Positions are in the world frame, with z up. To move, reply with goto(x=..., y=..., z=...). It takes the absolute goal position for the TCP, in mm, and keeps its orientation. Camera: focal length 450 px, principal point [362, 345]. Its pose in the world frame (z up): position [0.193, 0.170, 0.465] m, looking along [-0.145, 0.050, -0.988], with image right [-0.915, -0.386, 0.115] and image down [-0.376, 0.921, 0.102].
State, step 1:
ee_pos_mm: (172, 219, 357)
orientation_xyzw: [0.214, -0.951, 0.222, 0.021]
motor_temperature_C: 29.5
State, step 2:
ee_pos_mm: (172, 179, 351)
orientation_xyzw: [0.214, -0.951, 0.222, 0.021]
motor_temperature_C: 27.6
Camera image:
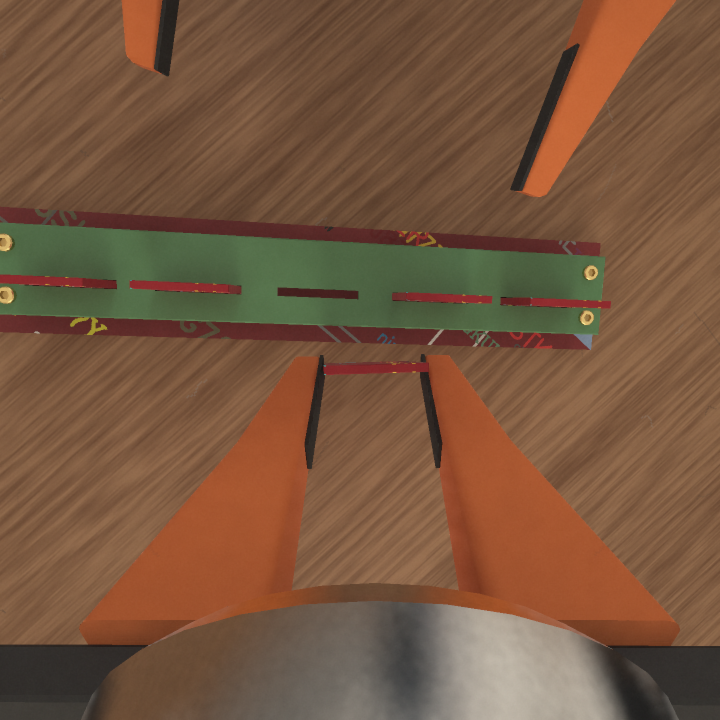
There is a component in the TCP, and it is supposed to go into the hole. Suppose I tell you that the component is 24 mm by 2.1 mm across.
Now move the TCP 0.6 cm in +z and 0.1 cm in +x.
goto(x=173, y=179, z=357)
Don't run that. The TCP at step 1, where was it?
(172, 219, 357)
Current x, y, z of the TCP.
(172, 179, 351)
